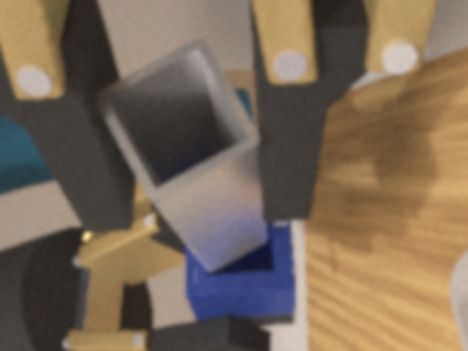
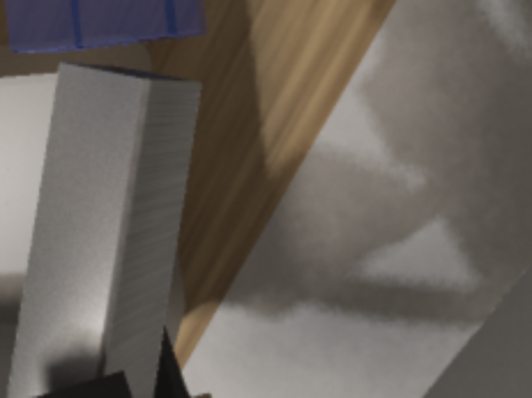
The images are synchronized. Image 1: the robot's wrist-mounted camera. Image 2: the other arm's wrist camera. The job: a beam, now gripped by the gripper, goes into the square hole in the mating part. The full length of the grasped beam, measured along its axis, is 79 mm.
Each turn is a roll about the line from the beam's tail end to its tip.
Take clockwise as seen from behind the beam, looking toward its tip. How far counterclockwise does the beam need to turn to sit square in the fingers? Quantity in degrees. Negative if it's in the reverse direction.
-26
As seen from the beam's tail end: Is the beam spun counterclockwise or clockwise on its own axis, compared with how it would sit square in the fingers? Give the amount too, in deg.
26° counterclockwise
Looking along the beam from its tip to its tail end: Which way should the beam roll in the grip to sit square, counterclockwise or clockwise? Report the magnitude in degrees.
26° counterclockwise
